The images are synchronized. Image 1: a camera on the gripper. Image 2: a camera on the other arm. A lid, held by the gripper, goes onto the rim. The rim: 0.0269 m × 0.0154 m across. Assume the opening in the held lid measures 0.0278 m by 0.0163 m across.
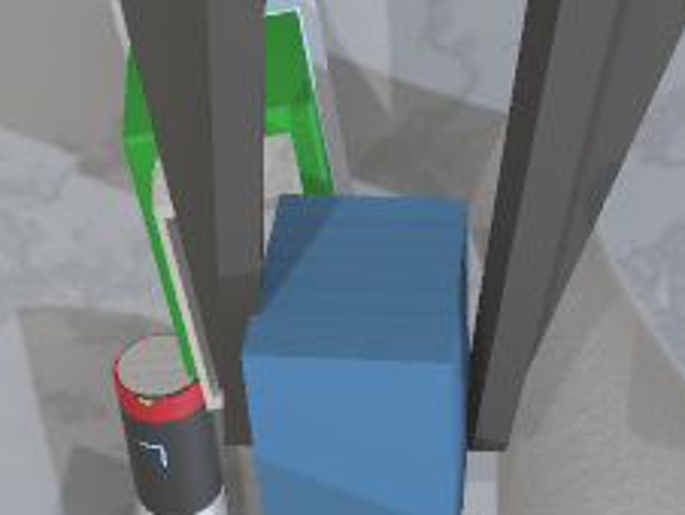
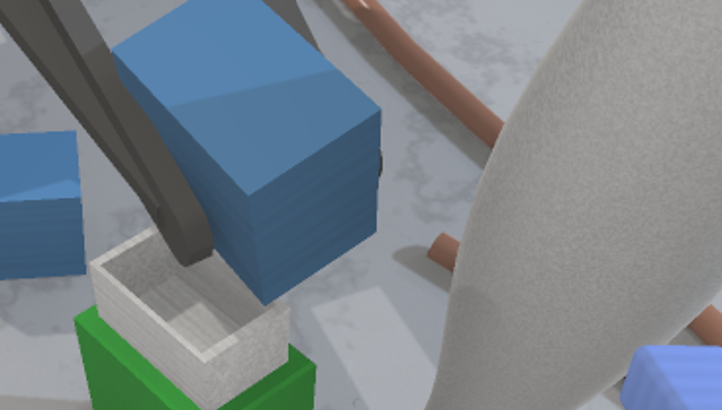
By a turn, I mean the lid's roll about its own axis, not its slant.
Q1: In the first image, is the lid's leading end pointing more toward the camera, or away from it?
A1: away
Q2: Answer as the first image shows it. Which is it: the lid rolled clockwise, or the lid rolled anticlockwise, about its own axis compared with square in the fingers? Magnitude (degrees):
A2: anticlockwise, 6°
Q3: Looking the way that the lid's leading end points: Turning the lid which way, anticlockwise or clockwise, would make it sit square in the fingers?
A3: clockwise
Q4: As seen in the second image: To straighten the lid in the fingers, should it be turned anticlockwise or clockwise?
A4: clockwise
